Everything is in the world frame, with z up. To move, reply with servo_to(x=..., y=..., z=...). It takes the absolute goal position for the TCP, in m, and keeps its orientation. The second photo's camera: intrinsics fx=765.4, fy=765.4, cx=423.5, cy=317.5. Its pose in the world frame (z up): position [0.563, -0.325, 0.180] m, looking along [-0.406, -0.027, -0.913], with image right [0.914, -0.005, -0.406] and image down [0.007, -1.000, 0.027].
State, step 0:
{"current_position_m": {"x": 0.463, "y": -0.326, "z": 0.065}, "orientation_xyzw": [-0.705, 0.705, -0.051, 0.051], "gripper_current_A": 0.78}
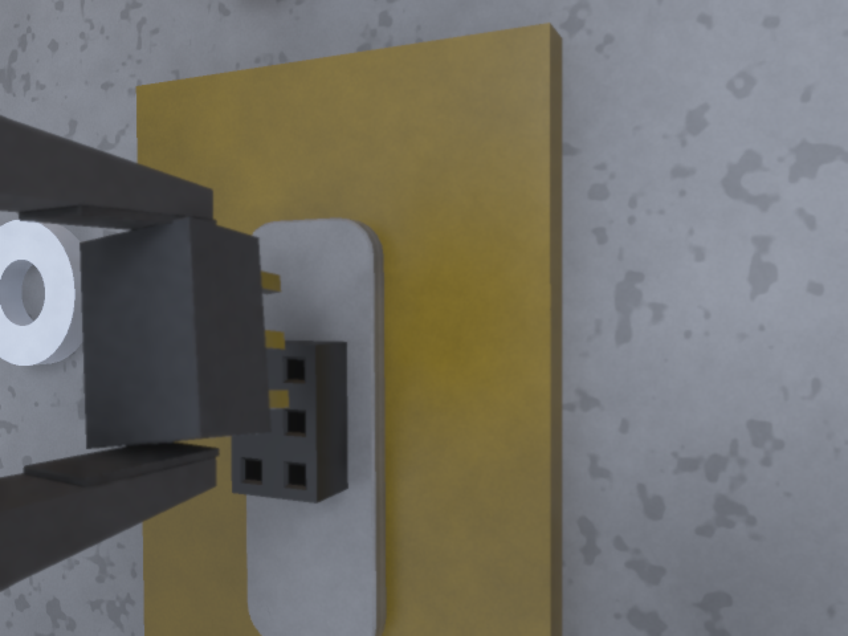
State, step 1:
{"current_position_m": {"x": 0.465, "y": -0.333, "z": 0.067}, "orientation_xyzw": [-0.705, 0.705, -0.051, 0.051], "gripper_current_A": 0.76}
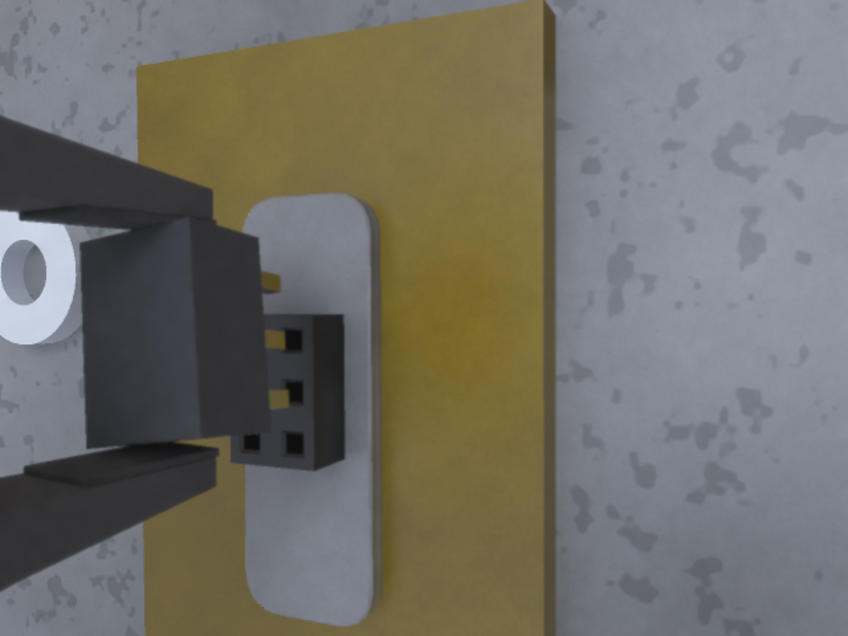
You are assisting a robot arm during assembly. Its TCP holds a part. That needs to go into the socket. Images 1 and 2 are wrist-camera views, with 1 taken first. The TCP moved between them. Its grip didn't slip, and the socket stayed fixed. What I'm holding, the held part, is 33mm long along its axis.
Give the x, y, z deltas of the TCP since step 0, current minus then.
{"x": 0.002, "y": -0.007, "z": 0.002}
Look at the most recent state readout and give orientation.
[-0.705, 0.705, -0.051, 0.051]
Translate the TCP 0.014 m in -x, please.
servo_to(x=0.451, y=-0.333, z=0.067)
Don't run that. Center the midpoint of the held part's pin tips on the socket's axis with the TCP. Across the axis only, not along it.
servo_to(x=0.458, y=-0.345, z=0.067)
